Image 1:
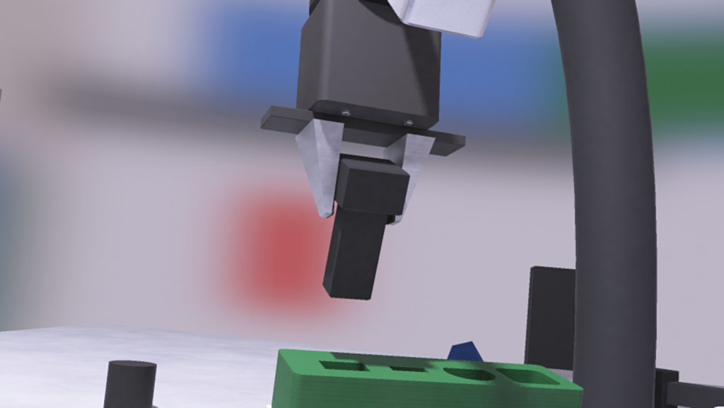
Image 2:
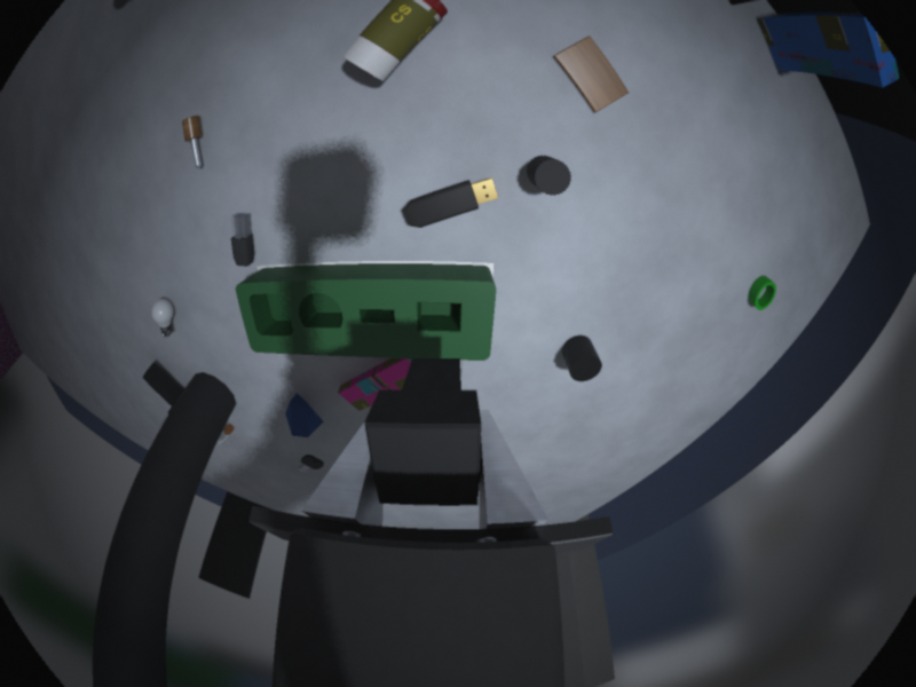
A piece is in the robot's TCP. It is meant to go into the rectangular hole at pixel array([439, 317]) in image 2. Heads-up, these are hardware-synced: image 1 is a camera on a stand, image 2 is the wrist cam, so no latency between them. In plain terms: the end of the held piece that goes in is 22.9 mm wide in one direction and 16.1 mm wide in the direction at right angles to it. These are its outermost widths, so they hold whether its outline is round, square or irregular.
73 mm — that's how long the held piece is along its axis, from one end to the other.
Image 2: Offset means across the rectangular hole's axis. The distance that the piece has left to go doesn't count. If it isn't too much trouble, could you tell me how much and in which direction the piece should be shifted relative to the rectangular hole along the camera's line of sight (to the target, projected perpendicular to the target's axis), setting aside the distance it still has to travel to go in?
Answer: 13.3 mm toward the camera

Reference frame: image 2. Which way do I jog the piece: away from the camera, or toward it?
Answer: toward

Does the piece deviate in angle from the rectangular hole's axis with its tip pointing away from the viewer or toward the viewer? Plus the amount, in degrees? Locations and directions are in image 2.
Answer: away, 12 degrees

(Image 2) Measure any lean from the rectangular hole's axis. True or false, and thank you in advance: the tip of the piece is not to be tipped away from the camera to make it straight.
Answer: True

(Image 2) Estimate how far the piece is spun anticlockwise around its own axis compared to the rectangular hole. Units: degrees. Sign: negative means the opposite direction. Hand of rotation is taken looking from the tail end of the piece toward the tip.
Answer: 2
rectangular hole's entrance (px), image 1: [344, 365]
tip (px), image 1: [345, 294]
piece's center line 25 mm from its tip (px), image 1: [354, 250]
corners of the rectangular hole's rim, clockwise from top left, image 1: [318, 359], [362, 362], [371, 371], [326, 368]
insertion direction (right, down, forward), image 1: [-0.13, 0.99, 0.04]
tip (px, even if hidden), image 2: [436, 373]
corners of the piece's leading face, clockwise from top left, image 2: [415, 360], [457, 359], [457, 385], [416, 385]
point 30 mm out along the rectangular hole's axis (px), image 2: [436, 344]
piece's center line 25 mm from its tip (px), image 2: [433, 396]
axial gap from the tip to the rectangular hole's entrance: 35.1 mm
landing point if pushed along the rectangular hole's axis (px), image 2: [439, 338]
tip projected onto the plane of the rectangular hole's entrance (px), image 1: [337, 358]

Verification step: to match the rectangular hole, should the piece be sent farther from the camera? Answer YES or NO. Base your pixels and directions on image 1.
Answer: NO

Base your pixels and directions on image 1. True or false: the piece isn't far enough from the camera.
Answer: False

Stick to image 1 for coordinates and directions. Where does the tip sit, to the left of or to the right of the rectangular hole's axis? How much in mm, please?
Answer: left, 4.3 mm

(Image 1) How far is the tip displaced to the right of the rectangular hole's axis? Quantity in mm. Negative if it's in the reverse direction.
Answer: -4.3
